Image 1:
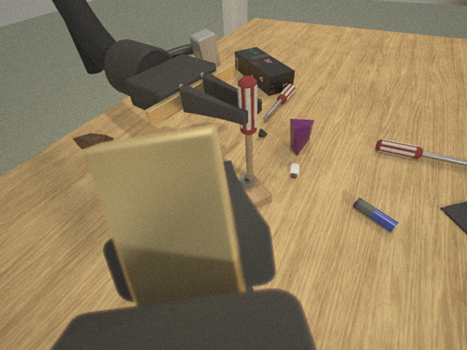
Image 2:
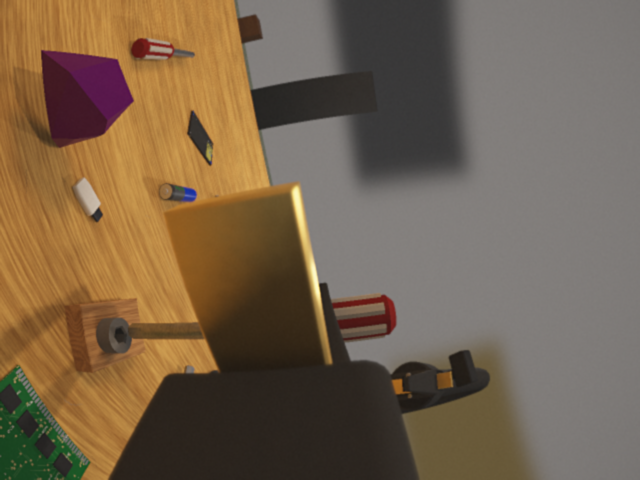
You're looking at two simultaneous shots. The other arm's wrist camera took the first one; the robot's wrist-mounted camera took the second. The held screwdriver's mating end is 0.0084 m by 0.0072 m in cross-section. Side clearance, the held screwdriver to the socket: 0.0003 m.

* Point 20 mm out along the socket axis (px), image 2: (149, 335)
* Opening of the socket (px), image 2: (120, 335)
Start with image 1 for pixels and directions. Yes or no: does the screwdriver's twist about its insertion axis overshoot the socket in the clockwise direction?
No
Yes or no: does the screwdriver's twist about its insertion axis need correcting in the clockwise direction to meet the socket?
Yes
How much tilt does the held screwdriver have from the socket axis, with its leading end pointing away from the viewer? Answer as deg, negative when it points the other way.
1
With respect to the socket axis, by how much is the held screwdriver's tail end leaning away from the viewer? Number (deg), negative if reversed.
-1
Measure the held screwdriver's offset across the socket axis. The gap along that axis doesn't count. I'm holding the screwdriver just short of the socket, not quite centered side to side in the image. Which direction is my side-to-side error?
Rightward.
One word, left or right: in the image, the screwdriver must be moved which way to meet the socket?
left
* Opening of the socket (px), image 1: (246, 178)
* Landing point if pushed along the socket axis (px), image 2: (125, 331)
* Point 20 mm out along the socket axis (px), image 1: (246, 167)
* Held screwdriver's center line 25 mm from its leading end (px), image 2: (169, 331)
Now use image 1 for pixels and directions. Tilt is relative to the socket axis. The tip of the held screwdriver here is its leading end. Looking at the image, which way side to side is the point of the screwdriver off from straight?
Right
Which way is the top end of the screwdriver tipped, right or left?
It's tipped left.
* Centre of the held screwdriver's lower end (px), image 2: (131, 331)
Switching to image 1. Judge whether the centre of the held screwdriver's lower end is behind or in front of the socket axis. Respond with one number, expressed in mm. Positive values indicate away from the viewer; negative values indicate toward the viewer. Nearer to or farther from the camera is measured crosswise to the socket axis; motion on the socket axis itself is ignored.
-3
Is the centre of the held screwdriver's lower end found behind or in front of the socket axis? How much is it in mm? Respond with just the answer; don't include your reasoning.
3 mm in front
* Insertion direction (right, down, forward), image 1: [0.04, 0.71, 0.71]
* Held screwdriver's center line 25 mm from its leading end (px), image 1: (249, 163)
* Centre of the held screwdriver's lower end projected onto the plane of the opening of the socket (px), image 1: (250, 180)
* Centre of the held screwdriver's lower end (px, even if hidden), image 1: (250, 178)
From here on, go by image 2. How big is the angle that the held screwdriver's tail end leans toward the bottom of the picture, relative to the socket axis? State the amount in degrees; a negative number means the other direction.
2
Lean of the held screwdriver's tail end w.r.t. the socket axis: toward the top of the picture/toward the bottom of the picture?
Down
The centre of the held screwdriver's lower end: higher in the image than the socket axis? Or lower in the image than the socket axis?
Higher
